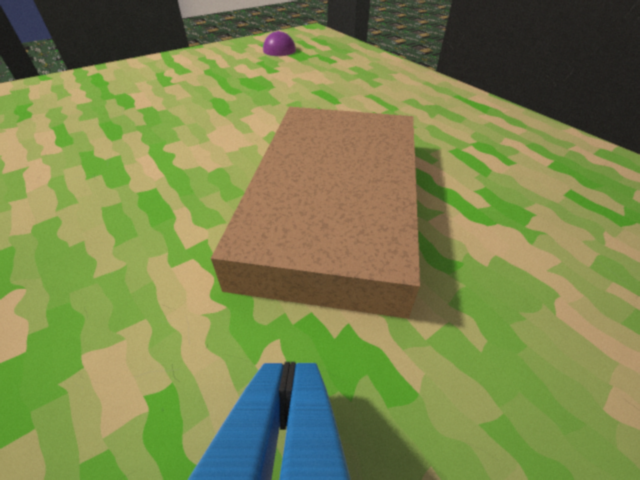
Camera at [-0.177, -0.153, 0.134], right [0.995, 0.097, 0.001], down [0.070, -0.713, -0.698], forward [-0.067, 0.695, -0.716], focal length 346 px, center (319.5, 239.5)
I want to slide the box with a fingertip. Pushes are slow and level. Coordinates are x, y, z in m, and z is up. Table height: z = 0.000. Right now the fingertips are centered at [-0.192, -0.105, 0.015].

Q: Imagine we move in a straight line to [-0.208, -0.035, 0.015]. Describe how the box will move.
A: It slides, and turns clockwise by about 10° (seen from above).
